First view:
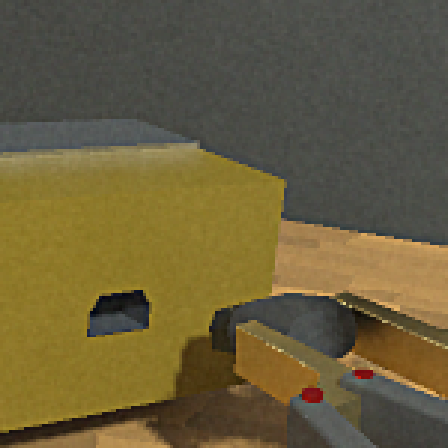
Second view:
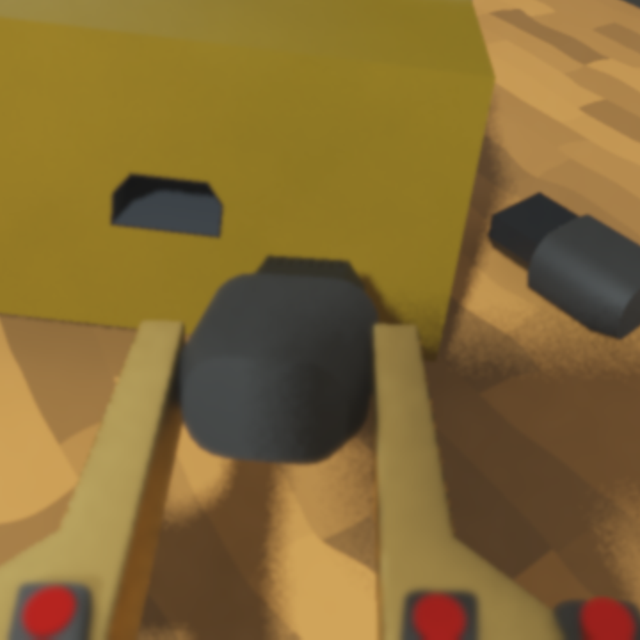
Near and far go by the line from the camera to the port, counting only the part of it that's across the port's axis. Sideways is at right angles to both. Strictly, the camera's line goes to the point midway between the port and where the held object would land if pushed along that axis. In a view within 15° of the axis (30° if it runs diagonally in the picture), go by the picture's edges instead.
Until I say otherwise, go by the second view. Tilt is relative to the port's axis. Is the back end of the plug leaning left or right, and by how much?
Left, 8.4°
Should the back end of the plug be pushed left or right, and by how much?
Right, 8.4°
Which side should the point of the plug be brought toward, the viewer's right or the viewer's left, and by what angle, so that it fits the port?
The viewer's left, 8.4°
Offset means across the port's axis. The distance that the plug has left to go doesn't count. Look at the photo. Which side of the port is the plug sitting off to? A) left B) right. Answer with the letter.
B
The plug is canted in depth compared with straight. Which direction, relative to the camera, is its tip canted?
Away from the camera
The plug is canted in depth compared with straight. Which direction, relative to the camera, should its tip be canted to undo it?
Toward the camera
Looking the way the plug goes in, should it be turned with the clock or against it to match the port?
With it
